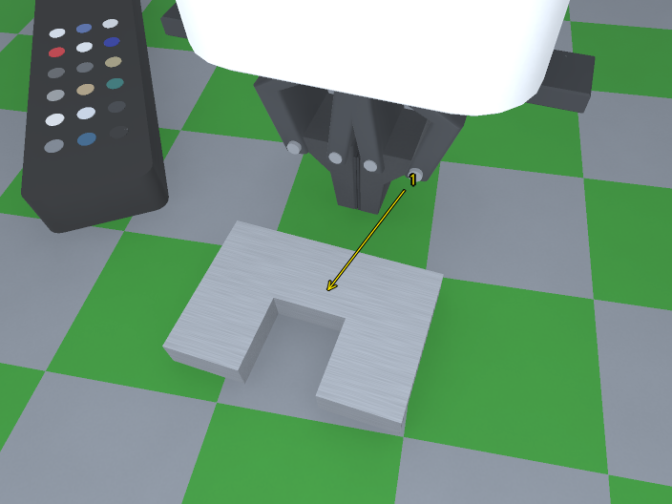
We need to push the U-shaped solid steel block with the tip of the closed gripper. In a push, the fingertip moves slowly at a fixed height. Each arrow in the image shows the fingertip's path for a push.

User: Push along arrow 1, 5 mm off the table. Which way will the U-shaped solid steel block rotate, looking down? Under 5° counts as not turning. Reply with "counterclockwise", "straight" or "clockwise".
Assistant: straight
